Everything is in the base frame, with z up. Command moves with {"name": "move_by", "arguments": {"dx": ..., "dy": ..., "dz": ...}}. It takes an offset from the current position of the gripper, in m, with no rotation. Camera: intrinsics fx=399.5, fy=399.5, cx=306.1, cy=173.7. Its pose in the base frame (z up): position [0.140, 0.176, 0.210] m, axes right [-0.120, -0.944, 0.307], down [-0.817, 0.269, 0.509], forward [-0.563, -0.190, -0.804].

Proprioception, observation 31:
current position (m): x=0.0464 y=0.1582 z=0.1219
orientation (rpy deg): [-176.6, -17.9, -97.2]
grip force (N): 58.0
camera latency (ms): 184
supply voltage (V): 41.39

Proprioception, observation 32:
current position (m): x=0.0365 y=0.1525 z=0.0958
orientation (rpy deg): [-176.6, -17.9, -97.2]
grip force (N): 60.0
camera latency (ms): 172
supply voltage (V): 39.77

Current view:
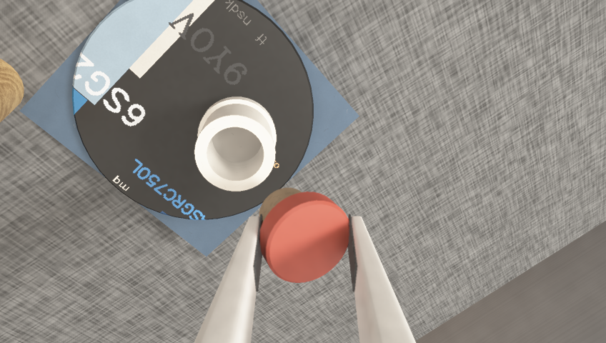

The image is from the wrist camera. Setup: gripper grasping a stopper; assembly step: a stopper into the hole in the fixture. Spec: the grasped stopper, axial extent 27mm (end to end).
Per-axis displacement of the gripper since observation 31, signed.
x=-0.0099 y=-0.0057 z=-0.0261
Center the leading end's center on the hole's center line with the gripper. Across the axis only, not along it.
{"name": "move_by", "arguments": {"dx": 0.0233, "dy": 0.0147, "dz": -0.0077}}
